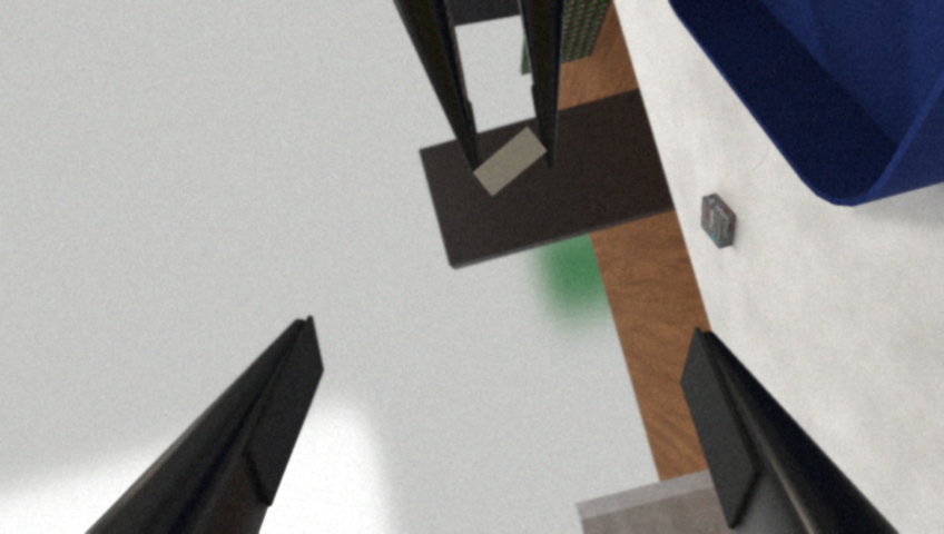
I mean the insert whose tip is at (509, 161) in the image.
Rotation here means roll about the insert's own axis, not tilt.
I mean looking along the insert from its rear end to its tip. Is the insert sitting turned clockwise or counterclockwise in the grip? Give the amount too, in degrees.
29° clockwise

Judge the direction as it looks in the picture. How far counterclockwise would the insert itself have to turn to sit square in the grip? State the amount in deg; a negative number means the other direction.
-29

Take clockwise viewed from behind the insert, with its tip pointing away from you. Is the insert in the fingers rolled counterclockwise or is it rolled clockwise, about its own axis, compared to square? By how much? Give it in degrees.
29° clockwise
